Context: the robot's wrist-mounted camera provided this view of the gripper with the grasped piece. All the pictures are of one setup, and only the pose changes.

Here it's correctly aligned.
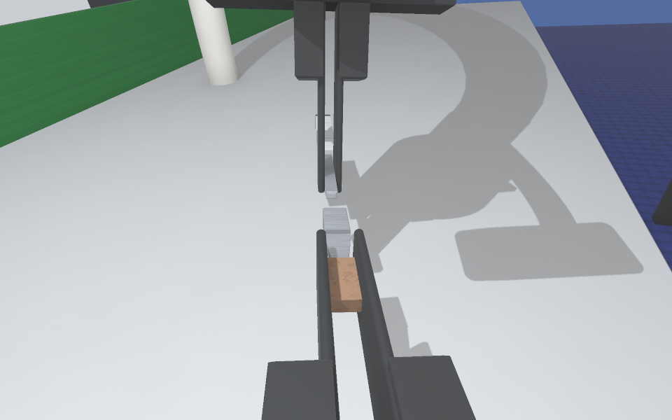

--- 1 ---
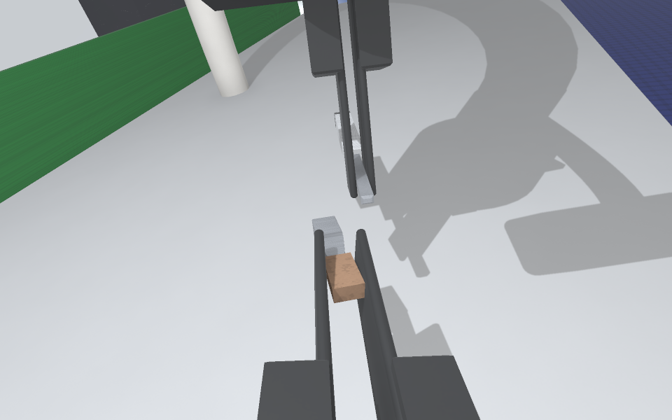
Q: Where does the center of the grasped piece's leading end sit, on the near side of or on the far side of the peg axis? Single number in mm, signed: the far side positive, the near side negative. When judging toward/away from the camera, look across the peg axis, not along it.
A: 8.0
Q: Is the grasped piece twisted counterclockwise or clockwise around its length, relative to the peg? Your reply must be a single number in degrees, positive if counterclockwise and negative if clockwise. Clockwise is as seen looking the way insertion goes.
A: -1
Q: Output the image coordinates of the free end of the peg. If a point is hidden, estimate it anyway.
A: (367, 200)
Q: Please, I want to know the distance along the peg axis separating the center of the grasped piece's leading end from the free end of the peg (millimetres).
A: 1.3 mm
